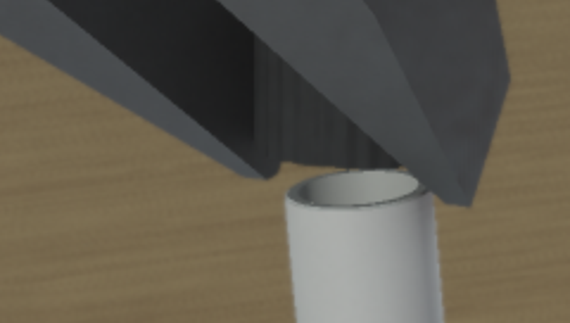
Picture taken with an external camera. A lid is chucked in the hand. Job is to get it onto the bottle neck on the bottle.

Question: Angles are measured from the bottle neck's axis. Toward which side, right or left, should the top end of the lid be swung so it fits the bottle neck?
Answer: left

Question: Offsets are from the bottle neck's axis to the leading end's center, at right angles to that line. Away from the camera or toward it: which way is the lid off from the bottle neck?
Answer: away

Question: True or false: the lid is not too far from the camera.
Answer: False

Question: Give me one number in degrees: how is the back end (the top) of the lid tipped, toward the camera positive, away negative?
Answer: -4°
